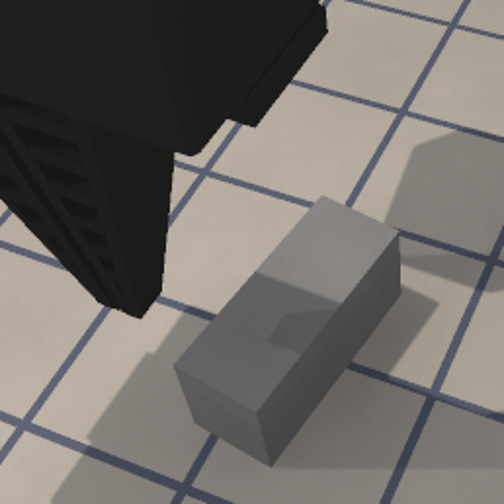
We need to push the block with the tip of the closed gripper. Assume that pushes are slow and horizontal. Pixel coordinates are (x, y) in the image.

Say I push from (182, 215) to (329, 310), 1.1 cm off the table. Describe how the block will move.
It slides, and turns clockwise by about 35° (seen from above).
